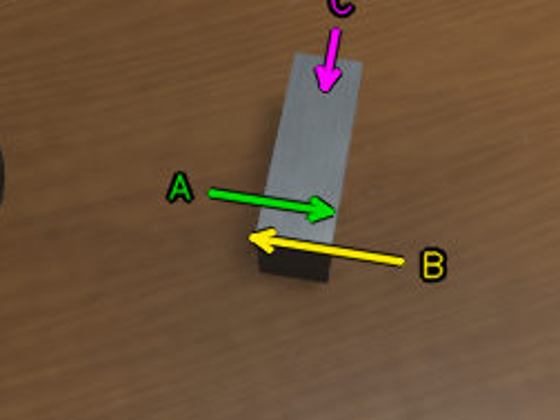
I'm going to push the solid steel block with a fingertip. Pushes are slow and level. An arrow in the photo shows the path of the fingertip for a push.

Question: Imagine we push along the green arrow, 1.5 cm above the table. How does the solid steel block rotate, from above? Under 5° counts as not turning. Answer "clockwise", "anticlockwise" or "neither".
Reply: anticlockwise
